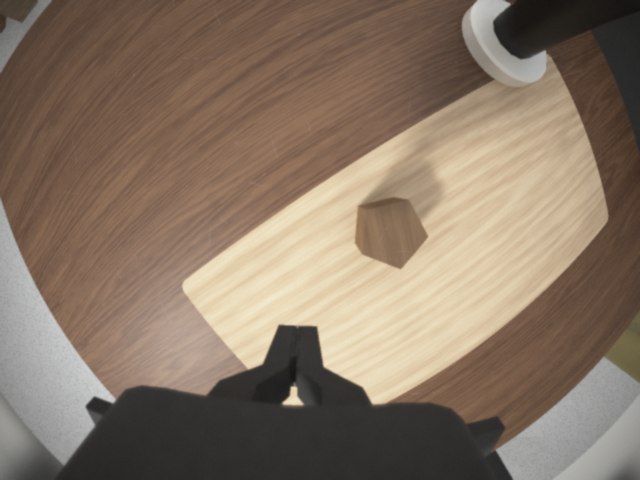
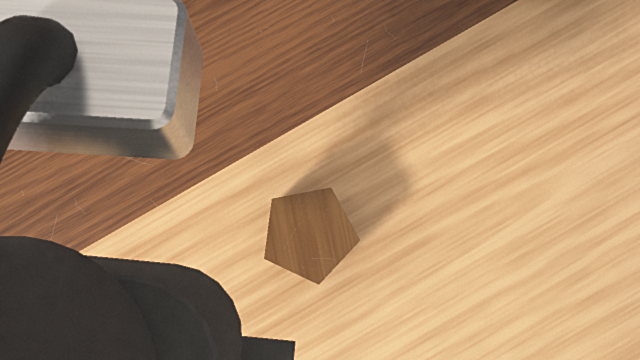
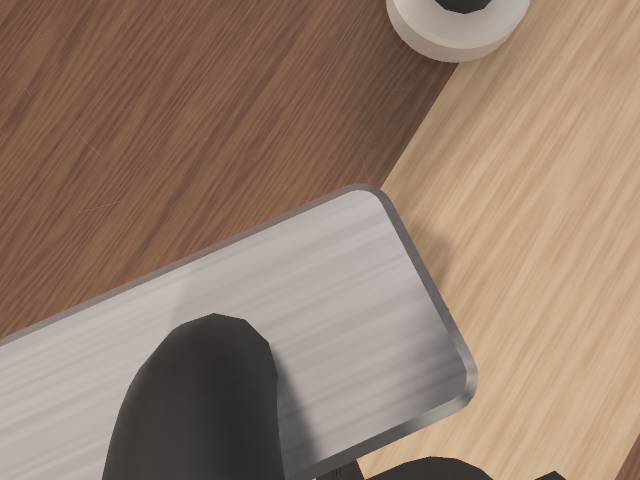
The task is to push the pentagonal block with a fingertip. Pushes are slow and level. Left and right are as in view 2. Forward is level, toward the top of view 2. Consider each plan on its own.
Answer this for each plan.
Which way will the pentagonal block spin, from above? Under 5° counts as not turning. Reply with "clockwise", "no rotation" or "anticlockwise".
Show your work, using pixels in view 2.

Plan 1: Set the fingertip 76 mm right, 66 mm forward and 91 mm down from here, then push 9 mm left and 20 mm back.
Center of mass: (309, 233)
Path: (343, 159) to (324, 199)
The line of the push goes through the center of mass.
That leaves almost no lever to turn it.
Answer: no rotation

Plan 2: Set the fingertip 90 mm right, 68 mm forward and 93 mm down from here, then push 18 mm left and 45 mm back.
Center of mass: (309, 233)
Path: (371, 156) to (336, 245)
Looking along the push, its line passes 15 mm left of the center of mass.
Pushing on the left turns it clockwise.
Answer: clockwise

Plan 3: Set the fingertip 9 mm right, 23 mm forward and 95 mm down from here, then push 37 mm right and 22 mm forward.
Center of mass: (309, 233)
Path: (210, 244) to (283, 201)
Looking along the push, its line passes 21 mm left of the center of mass.
Pushing on the left turns it clockwise.
Answer: clockwise

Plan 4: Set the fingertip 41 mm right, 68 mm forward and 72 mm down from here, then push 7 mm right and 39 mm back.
Center of mass: (309, 233)
Path: (271, 151) to (286, 233)
Looking along the push, its line passes 11 mm right of the center of mass.
Pushing on the right turns it counterclockwise.
Answer: anticlockwise

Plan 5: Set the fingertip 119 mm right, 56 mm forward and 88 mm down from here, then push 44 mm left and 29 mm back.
Center of mass: (309, 233)
Path: (429, 178) to (341, 236)
Looking along the push, its line passes 10 mm left of the center of mass.
Pushing on the left turns it clockwise.
Answer: clockwise

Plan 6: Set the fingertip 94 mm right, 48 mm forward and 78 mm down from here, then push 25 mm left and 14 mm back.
Center of mass: (309, 233)
Path: (382, 193) to (331, 221)
The line of the push goes through the center of mass.
That leaves almost no lever to turn it.
Answer: no rotation
